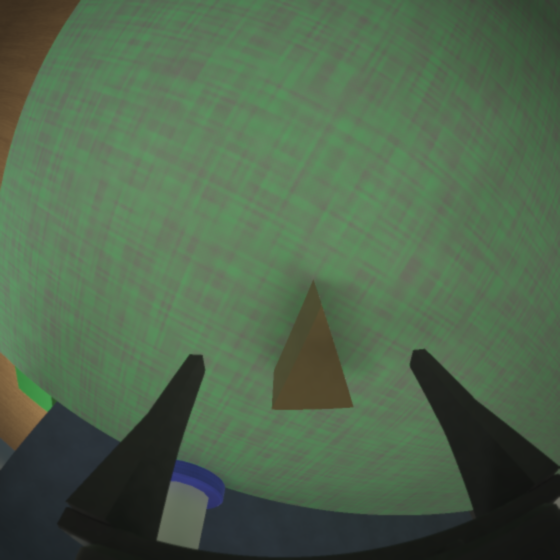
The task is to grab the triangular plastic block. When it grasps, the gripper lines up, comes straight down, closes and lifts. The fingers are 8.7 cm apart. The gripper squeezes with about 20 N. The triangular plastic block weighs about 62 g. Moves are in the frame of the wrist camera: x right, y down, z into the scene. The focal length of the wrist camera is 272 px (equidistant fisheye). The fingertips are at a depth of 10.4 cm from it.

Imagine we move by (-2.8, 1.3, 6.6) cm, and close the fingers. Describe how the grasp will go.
A finger hits the triangular plastic block on the way in.
